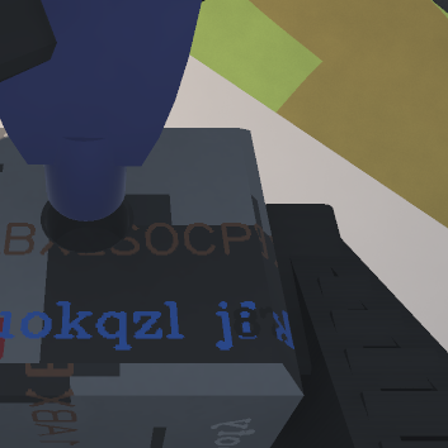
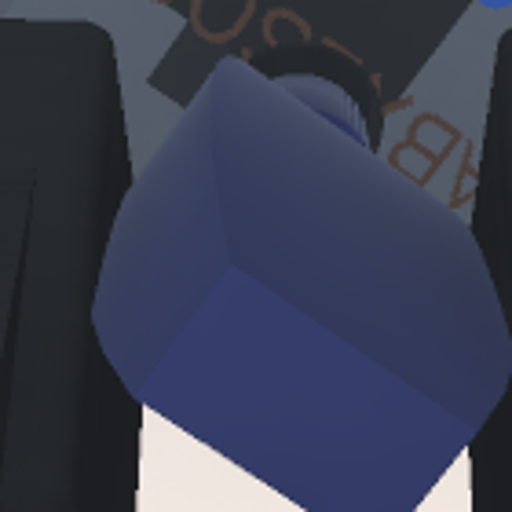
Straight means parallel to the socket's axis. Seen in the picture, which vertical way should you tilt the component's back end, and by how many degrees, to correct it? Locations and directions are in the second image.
Down, 3°

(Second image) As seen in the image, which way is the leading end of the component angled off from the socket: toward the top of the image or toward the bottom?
bottom
